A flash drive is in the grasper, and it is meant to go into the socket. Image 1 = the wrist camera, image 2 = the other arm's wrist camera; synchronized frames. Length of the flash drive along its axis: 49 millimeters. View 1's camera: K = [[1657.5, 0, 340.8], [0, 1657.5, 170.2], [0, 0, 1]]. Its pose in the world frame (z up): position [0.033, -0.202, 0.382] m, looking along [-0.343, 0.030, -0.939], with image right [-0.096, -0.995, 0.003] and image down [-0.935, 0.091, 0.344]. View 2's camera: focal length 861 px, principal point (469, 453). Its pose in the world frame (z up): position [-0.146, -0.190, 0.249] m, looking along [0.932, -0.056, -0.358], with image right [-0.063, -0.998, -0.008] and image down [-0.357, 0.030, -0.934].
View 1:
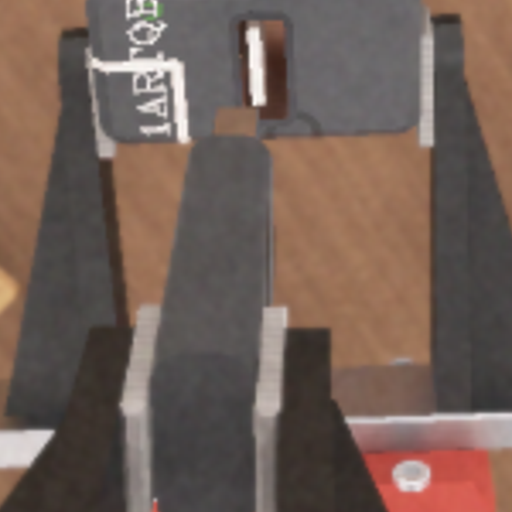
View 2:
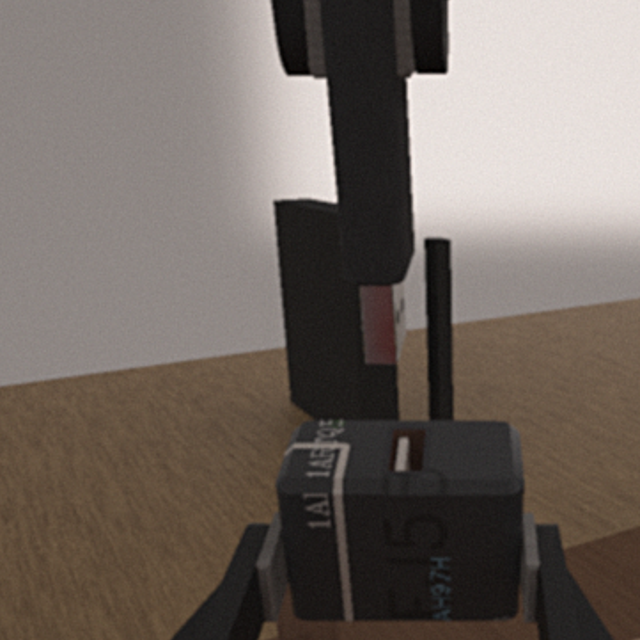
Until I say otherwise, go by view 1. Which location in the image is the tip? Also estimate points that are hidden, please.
(238, 157)

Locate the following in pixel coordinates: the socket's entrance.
(263, 70)

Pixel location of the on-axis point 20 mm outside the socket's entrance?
(259, 160)

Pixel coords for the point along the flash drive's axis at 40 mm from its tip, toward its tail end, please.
(212, 381)

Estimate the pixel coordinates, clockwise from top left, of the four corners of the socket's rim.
(237, 21), (283, 19), (289, 118), (244, 120)

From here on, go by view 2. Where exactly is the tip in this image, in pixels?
(386, 348)

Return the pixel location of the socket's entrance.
(407, 449)

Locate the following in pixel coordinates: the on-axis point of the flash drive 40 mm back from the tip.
(366, 42)

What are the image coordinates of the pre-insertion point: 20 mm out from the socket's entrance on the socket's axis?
(402, 330)

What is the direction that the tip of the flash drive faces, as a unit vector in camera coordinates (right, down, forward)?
[0.02, 0.87, 0.48]

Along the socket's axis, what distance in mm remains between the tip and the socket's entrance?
18 mm

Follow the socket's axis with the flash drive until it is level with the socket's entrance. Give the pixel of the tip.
(392, 452)

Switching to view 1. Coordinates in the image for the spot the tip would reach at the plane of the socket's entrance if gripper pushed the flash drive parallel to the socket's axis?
(243, 79)

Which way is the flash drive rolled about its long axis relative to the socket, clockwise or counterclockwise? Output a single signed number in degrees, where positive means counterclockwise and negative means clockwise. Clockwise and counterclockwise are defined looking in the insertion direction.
-2

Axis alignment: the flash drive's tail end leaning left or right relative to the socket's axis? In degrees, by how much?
left, 1°

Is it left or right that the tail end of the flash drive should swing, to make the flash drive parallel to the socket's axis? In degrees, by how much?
right, 1°

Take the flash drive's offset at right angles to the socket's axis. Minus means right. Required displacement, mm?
-2 mm

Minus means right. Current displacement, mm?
2 mm

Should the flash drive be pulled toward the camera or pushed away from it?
pulled

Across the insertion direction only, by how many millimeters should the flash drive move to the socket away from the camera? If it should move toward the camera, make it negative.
-1 mm

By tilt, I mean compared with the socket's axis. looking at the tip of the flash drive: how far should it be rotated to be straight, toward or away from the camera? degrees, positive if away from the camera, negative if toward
-3°

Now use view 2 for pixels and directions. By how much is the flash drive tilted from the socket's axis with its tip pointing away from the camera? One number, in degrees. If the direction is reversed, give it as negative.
-3

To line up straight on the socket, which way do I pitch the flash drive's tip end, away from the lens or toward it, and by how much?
Away from the lens, 3°
